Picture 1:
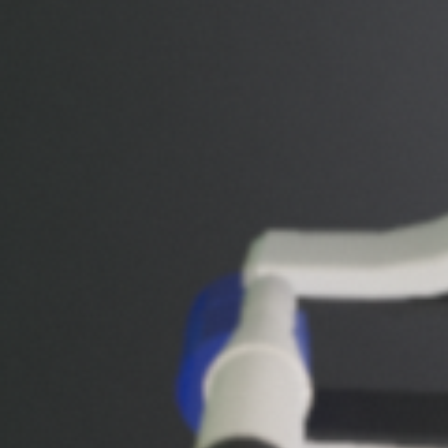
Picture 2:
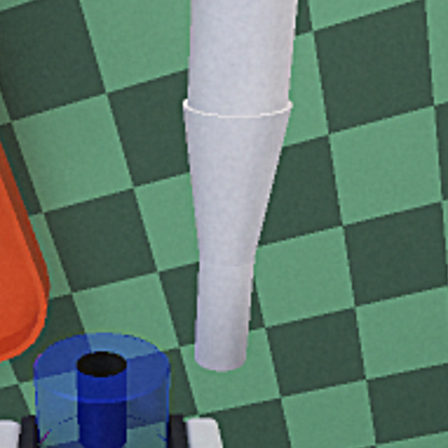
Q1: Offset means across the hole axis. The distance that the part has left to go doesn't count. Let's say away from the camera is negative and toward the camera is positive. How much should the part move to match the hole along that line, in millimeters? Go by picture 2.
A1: -2.7 mm

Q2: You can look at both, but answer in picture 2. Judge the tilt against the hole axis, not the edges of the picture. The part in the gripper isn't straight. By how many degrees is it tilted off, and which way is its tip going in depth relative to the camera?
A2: 2.1°, tip toward the camera

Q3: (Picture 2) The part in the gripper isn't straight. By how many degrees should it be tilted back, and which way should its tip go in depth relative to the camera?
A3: 2.1°, tip away from the camera

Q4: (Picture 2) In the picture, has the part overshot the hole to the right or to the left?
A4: It has overshot to the right.

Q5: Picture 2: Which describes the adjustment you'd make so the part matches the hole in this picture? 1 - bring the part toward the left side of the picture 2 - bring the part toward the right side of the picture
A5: 1

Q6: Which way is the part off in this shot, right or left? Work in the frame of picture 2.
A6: It's off to the right.
